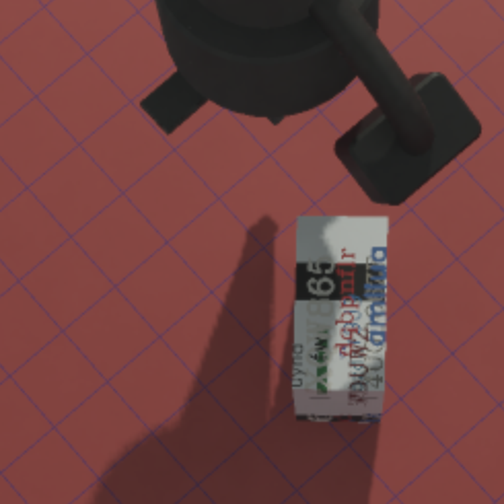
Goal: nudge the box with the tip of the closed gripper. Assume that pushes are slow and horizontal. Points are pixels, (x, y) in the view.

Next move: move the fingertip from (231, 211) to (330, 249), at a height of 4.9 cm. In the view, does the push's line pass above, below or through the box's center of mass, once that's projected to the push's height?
Above it

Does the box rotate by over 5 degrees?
Yes
